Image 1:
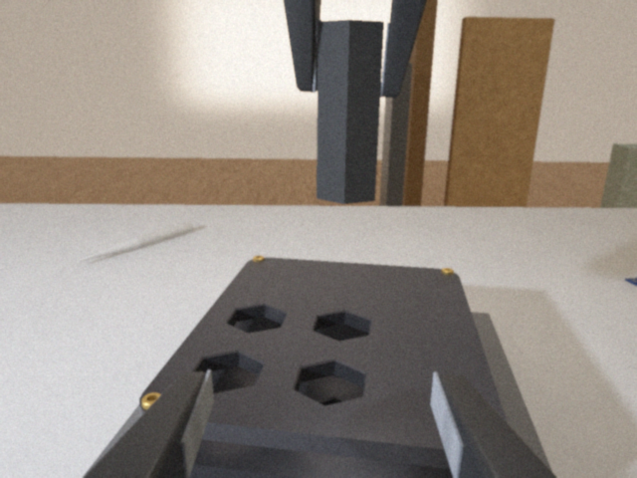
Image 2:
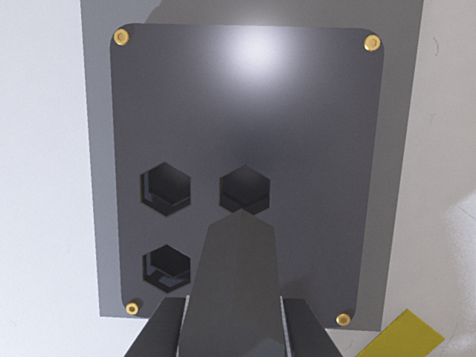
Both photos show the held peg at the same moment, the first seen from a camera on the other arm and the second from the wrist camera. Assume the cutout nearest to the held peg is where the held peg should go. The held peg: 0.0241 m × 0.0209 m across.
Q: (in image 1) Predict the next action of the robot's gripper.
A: It's lined up and straight, so guide it straight in.
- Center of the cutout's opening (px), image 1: (342, 324)
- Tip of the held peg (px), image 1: (346, 195)
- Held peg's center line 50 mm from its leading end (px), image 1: (351, 50)
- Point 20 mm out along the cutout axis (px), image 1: (343, 278)
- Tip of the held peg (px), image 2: (241, 243)
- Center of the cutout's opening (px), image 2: (245, 193)
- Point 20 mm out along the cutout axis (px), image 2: (243, 209)
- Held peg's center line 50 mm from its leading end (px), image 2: (233, 342)
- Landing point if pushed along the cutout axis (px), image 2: (245, 193)
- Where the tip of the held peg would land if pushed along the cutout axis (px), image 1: (342, 324)
